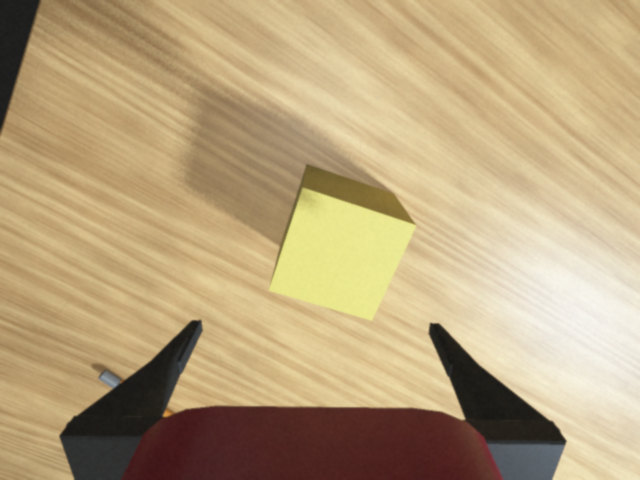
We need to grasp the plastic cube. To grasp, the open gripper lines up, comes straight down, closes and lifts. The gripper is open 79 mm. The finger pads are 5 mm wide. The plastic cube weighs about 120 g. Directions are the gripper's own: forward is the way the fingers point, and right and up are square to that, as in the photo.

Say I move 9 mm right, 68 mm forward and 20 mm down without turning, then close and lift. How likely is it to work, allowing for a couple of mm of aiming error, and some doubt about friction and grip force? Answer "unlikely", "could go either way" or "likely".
unlikely
